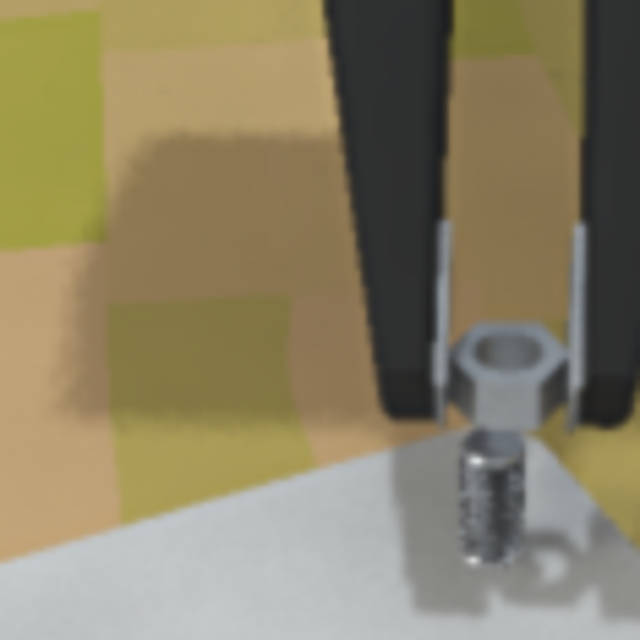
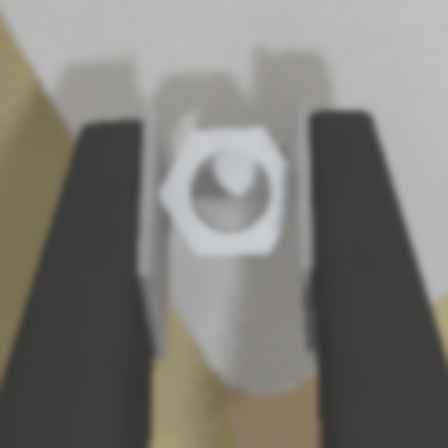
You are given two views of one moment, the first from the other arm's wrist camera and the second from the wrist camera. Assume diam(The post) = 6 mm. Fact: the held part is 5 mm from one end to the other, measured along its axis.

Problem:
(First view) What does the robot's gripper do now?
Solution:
Move the held part 1 mm to the left and 2 mm toward the viewer. Then push it straight on.
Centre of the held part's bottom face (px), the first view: (507, 400)
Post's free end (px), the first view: (493, 443)
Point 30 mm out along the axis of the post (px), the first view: (502, 141)
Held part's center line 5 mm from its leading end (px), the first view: (508, 352)
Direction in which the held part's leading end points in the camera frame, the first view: [-0.03, 0.73, 0.68]
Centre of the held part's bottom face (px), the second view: (233, 190)
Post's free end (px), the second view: (247, 162)
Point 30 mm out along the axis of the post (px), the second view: (226, 159)
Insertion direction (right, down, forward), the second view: [0.02, 0.04, 1.00]
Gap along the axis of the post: 3 mm
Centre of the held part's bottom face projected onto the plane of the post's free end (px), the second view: (235, 190)
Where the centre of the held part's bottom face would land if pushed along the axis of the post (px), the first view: (506, 429)
